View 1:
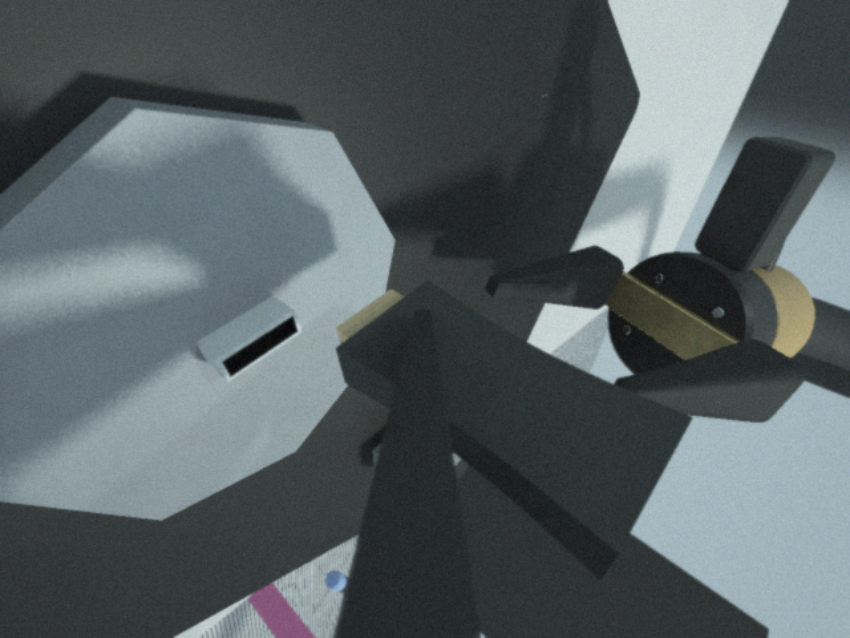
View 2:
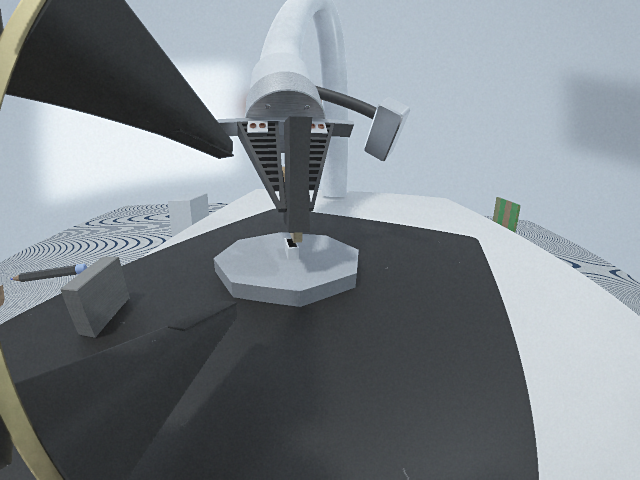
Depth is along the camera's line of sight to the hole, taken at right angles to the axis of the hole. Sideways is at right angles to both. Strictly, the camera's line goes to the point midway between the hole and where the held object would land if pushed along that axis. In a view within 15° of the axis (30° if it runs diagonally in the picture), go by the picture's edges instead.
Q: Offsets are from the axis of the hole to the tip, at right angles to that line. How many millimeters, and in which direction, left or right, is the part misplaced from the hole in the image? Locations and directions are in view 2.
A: 3 mm, right
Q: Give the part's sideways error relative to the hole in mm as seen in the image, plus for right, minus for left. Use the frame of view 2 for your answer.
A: +3 mm
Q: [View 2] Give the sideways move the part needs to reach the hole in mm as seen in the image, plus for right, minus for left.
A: -3 mm
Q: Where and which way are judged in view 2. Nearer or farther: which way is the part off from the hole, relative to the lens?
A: Nearer
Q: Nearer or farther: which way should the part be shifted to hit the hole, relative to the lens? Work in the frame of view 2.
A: Farther
